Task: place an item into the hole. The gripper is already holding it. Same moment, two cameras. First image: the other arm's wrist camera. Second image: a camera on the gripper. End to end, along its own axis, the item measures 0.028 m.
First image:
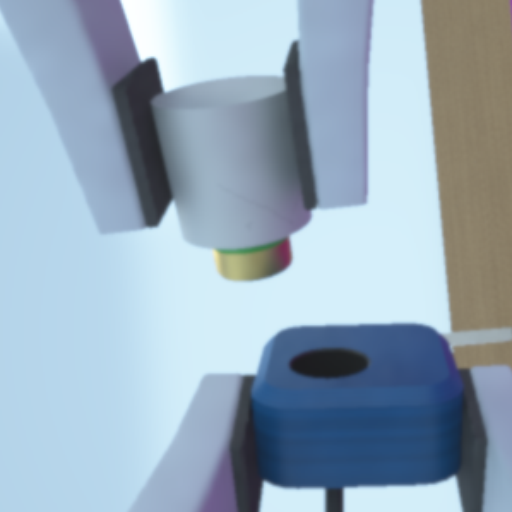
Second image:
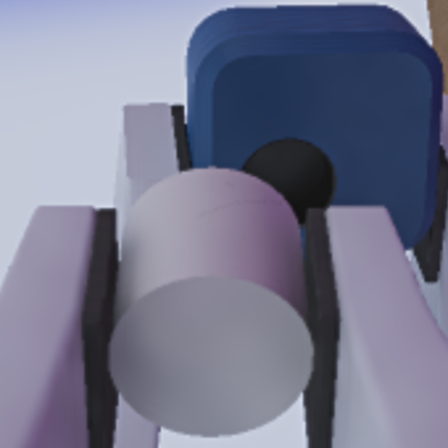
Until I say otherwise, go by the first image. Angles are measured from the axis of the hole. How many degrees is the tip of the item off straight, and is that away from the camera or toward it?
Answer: 8°, away from the camera
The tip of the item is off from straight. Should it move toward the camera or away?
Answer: toward
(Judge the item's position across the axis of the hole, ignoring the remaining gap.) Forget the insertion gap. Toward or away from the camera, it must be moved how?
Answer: Toward the camera
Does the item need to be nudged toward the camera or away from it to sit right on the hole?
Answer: Toward it
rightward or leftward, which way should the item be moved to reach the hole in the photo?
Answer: rightward
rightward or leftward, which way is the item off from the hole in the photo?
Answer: leftward
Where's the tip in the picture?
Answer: [255, 265]
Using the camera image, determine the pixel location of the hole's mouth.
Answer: [329, 362]
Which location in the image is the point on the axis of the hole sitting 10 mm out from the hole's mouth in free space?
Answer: [327, 304]
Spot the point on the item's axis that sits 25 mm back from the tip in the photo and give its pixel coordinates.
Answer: [226, 110]
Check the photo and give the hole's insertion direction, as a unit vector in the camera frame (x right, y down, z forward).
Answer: [0.02, 0.94, 0.34]
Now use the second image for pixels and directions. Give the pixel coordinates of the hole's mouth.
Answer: [287, 185]
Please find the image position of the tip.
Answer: [211, 210]
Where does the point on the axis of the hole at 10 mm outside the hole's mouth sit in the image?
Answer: [298, 216]
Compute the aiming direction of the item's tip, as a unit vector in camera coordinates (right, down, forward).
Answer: [-0.02, -0.49, 0.87]
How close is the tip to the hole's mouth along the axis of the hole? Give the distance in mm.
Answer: 16 mm
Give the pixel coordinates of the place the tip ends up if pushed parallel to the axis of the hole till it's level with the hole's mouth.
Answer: [201, 162]
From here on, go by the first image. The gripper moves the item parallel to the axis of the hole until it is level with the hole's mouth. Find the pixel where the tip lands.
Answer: [261, 355]
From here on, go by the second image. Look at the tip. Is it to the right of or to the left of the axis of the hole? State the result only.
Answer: Left
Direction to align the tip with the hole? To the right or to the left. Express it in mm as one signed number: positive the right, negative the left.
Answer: 10
